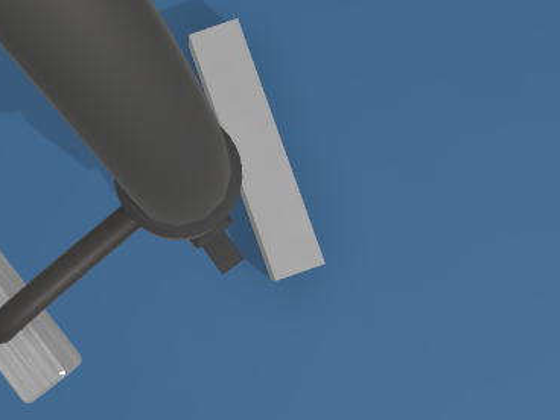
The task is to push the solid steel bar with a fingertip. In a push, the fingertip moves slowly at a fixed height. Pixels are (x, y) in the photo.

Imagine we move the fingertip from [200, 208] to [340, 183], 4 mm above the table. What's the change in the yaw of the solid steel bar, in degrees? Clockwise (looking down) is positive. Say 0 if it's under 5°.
-43
